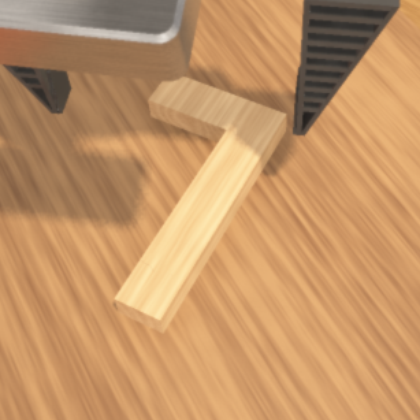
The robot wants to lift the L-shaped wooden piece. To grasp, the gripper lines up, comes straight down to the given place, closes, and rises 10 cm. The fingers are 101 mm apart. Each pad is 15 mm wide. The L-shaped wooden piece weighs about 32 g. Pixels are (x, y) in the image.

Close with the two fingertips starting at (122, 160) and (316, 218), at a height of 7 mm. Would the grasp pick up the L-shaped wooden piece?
Yes
